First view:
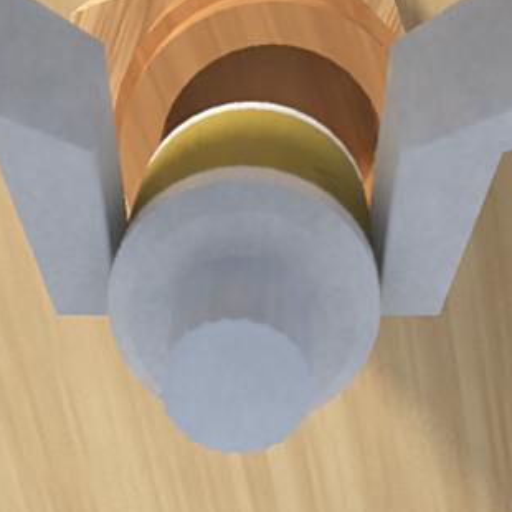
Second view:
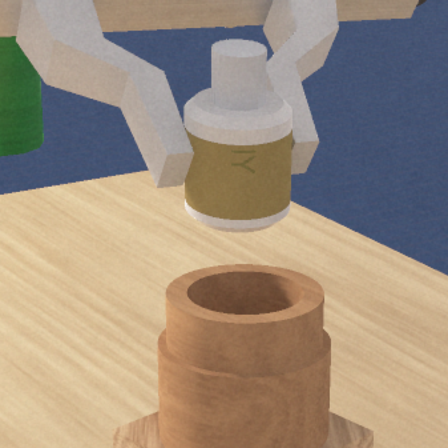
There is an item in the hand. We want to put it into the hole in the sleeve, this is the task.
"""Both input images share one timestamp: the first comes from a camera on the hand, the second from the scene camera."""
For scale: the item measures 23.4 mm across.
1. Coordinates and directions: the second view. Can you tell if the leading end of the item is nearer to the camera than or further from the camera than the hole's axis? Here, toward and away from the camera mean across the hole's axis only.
Nearer
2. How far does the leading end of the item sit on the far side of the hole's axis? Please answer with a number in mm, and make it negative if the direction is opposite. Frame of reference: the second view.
-1.6
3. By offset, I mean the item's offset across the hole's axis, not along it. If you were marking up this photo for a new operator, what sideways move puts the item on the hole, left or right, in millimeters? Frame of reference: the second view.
Right, 1.9 mm
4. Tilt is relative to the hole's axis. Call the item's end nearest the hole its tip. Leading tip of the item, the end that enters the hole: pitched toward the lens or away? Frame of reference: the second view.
Away
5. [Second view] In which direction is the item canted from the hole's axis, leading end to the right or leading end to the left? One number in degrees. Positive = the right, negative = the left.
0
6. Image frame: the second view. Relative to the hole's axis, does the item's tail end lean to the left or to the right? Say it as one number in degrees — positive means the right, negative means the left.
0
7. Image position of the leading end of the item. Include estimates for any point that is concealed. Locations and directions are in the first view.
(253,207)
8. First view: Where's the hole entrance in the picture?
(272,158)
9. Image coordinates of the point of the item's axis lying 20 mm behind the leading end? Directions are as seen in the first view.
(245,285)
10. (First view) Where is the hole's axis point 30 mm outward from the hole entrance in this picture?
(278,225)
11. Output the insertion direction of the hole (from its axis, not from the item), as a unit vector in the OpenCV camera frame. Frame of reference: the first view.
[0.00, -0.35, 0.94]
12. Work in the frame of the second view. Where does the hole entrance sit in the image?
(245,292)
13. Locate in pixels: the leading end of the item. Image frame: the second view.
(237,213)
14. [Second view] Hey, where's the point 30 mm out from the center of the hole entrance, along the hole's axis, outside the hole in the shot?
(246,168)
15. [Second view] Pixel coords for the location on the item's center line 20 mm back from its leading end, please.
(238,131)
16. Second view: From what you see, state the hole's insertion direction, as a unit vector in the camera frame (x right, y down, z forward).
[-0.08, 0.92, 0.39]
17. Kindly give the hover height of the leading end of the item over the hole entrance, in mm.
19.8
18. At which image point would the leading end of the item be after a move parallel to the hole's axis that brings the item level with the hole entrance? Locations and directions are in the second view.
(237,294)
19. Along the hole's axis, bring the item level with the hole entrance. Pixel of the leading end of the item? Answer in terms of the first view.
(252,165)
